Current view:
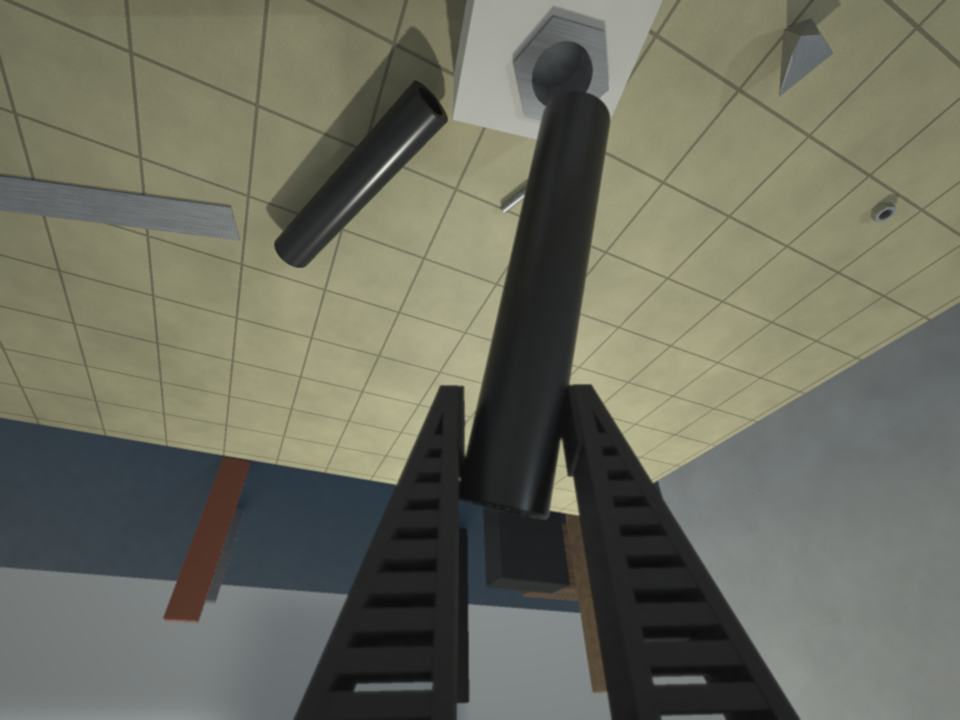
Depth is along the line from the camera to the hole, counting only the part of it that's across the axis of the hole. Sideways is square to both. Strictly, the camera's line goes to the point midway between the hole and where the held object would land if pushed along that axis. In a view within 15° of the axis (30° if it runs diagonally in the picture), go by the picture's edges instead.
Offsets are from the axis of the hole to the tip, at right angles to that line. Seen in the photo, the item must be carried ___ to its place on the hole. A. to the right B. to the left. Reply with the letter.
A
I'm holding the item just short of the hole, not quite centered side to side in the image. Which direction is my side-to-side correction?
Rightward.
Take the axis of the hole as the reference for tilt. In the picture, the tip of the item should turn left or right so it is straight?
left
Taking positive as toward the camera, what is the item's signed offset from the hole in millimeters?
-2.1 mm
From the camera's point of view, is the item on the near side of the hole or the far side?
The far side.
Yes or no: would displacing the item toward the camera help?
Yes
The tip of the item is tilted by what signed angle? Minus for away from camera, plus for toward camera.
+11°
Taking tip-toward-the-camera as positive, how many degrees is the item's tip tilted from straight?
11 degrees
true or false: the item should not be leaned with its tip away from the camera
false
